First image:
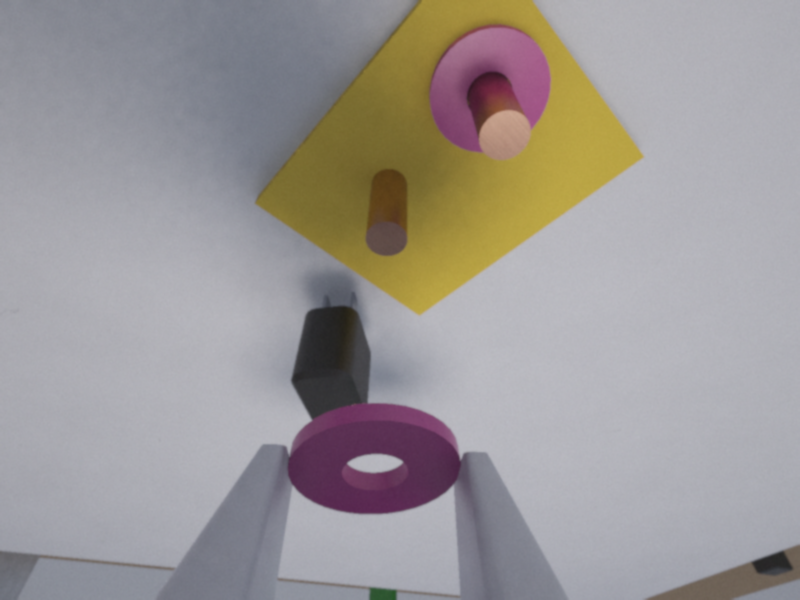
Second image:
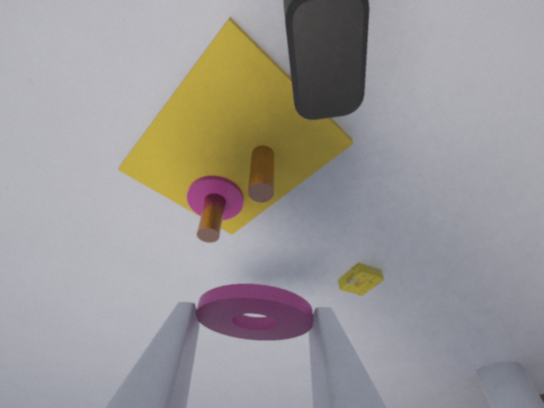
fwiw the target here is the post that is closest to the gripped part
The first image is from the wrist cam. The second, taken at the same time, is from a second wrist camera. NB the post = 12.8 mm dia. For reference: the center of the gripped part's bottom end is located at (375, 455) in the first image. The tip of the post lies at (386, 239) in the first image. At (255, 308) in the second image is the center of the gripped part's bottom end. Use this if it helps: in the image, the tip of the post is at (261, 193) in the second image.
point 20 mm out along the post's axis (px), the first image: (384, 283)
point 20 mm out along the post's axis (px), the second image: (259, 223)
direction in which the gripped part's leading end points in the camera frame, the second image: [0.06, -0.76, 0.65]
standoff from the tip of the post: 65 mm
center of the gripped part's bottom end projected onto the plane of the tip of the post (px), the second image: (262, 178)
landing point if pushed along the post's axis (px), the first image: (384, 263)
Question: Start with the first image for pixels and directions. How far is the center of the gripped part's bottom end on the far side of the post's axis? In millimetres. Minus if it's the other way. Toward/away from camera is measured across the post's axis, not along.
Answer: 9
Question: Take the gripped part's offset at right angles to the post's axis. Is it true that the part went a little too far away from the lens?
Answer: Yes
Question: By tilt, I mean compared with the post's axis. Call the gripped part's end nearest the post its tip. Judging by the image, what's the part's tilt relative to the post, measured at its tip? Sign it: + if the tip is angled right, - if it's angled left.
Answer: -3°
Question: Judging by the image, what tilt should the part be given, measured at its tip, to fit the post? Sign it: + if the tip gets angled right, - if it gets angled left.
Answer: 3°
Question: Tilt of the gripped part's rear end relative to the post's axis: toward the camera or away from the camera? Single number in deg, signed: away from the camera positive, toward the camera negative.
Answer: -6
